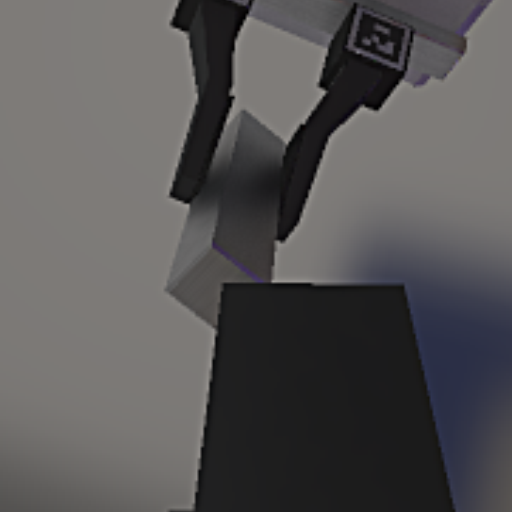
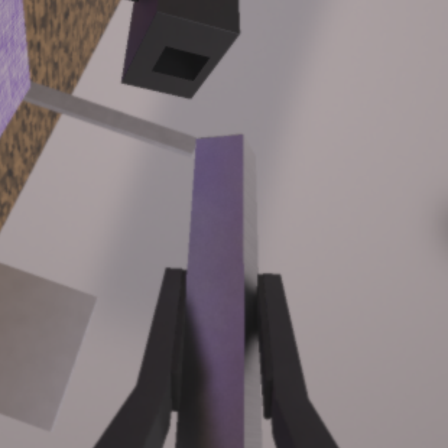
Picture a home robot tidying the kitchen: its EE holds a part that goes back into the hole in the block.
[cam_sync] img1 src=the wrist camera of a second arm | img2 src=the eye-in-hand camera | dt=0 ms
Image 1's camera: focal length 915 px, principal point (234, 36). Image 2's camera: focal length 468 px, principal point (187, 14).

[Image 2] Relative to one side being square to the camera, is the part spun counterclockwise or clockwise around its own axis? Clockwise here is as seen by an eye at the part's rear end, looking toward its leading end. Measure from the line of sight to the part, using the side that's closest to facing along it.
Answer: counterclockwise

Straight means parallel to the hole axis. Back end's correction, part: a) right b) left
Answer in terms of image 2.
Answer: a

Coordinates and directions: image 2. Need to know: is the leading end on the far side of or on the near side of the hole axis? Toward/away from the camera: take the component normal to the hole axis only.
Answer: far side

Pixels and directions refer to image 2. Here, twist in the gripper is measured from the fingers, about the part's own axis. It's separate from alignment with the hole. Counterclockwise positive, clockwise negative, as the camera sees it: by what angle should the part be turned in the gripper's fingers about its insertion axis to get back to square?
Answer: -17°

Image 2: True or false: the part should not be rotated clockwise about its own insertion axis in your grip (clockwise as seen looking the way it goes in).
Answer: False
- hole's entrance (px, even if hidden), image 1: (299, 410)
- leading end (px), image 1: (217, 291)
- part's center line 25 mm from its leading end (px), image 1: (230, 224)
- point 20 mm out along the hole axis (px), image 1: (298, 332)
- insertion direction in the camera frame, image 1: [-0.06, 0.28, -0.96]
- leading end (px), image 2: (226, 145)
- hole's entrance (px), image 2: (180, 64)
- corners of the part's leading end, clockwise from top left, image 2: (199, 137), (241, 133), (253, 153), (212, 156)
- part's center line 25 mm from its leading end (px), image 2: (224, 237)
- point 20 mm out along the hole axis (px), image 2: (176, 119)
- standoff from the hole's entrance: 27 mm
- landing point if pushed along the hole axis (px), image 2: (225, 68)
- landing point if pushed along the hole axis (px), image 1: (204, 387)

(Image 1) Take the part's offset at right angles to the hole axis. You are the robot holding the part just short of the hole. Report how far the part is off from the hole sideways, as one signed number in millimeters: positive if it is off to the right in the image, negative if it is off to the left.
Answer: -15 mm

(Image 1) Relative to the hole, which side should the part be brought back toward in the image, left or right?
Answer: Right

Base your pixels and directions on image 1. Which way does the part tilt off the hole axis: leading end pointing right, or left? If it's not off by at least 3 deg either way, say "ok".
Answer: ok

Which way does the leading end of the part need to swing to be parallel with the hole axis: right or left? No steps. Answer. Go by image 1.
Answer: right
